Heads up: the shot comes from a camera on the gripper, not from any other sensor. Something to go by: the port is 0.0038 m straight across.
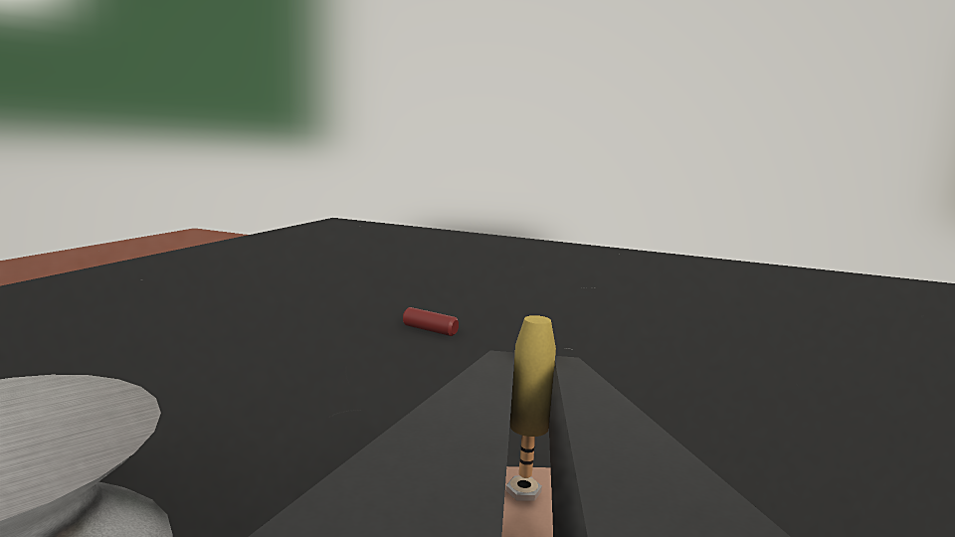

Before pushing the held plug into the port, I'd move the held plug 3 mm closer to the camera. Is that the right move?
Not yet. That move goes the wrong way. Move the held plug 3 mm farther from the camera. Then slide it straight in.

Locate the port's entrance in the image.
(524, 484)

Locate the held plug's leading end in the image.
(525, 475)

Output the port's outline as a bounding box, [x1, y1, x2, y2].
[517, 480, 531, 488]

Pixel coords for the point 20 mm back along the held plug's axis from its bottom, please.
(530, 405)

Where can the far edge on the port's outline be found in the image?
(524, 480)

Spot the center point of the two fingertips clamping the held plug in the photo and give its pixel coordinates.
(531, 383)

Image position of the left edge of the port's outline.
(517, 483)

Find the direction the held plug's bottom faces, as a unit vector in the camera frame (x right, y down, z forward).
[-0.05, 0.97, 0.22]

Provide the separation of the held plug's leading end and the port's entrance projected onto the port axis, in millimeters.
5

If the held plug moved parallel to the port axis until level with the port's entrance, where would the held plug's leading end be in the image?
(524, 491)
